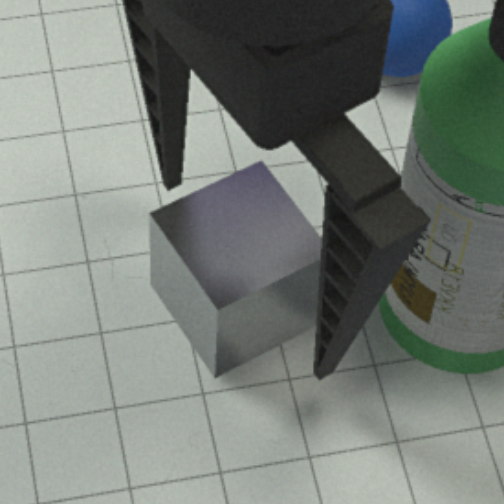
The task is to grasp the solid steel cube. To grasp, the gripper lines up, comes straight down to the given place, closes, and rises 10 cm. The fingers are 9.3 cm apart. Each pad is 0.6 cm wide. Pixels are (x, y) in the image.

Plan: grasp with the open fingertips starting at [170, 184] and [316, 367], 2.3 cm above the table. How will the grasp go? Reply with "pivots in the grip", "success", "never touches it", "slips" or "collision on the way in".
success
